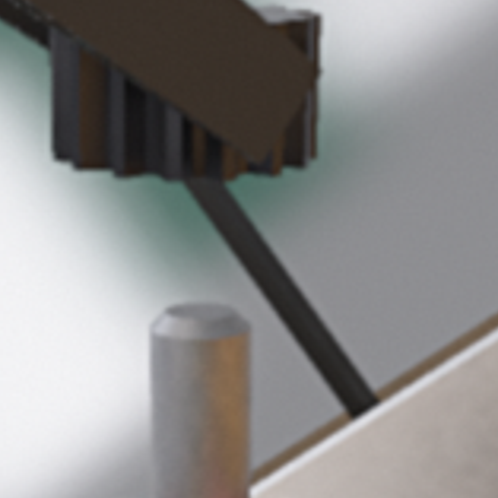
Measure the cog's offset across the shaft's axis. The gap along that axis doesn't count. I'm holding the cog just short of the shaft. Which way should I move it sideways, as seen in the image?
Right.
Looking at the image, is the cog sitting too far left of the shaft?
Yes
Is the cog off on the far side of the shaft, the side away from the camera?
Yes
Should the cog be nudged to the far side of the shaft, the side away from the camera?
No
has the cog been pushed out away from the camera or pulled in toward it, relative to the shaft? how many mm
pushed out away from the camera, 27.5 mm
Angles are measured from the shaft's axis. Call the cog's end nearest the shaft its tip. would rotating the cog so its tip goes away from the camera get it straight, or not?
no
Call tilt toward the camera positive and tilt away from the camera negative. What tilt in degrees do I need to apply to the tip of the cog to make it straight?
+4°
